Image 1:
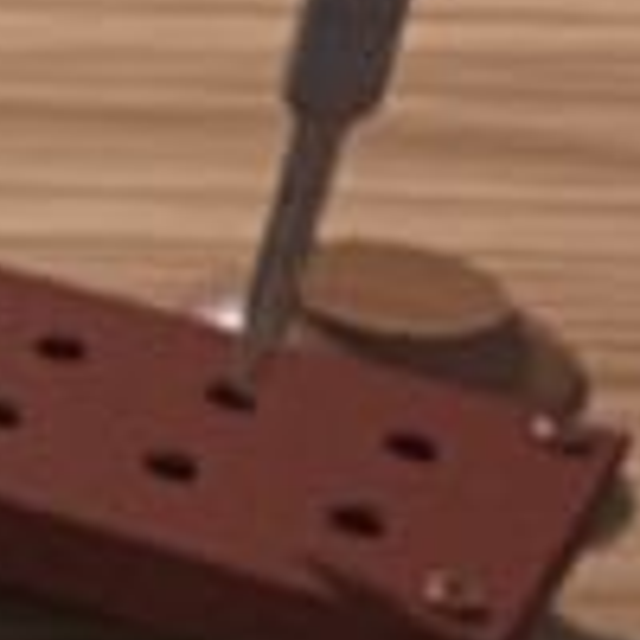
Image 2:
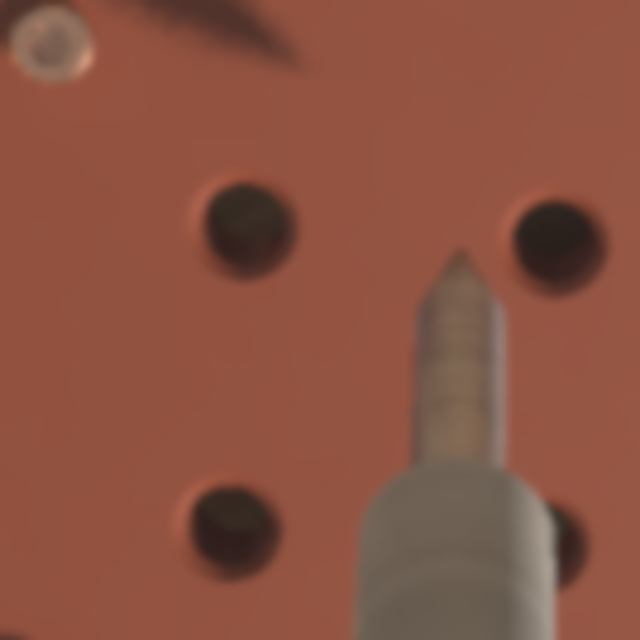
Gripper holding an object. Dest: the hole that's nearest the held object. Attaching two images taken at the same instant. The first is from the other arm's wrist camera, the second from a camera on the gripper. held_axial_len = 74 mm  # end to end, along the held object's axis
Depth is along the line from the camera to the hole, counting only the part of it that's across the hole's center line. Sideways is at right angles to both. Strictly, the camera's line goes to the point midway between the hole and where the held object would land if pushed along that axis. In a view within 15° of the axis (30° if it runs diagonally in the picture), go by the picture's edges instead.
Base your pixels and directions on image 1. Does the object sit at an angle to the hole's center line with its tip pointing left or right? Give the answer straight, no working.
Left
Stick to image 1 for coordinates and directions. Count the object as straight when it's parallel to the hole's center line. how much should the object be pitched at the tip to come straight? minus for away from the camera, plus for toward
-17.8°
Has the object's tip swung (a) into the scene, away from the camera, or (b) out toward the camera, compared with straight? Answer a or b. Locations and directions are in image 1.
b
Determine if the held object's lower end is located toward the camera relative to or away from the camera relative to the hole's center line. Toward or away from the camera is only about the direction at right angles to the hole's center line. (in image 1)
Toward
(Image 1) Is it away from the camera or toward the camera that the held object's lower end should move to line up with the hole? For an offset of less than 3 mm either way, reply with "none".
none
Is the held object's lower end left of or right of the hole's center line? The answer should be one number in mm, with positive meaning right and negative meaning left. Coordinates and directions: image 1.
4.6
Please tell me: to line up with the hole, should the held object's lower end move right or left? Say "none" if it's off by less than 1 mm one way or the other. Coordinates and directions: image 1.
Left
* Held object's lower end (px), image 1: [245, 396]
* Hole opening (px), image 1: [174, 466]
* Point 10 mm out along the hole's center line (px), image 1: [196, 369]
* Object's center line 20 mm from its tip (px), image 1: [307, 174]
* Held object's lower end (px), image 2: [460, 253]
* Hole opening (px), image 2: [553, 243]
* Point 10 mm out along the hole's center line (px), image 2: [554, 282]
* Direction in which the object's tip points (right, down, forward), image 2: [-0.05, -0.42, 0.91]
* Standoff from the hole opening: 9.3 mm
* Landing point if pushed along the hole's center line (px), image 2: [464, 218]
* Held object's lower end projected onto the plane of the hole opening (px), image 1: [223, 487]
